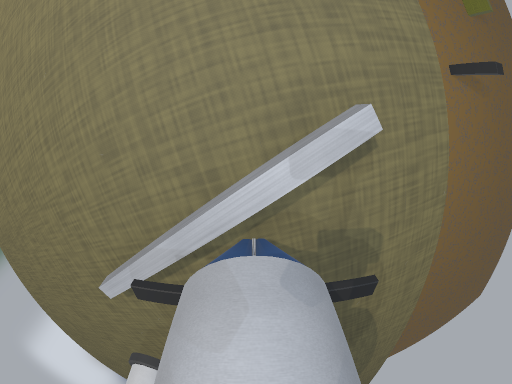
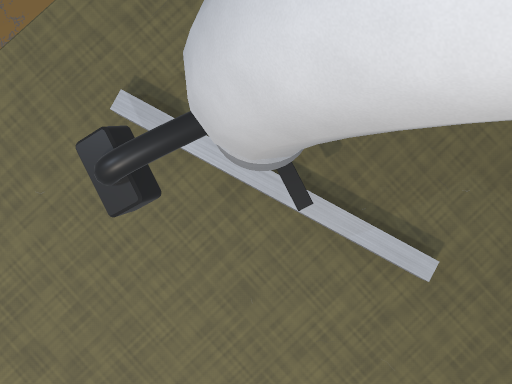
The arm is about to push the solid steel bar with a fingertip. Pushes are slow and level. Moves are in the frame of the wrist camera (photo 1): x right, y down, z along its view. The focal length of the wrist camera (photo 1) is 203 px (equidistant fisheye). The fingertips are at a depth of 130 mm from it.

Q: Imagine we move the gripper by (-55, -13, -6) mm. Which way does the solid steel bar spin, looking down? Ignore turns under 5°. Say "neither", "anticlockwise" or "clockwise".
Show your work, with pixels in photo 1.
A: The push goes from (253, 243) to (169, 223).
In photo 1, it goes mostly left.
The center of mass is at (193, 231).
The push's line passes through the center of mass.
Pushing left, through the center of mass, slides it with almost no turn.
Answer: neither

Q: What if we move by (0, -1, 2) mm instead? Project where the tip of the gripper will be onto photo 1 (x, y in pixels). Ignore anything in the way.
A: (253, 240)
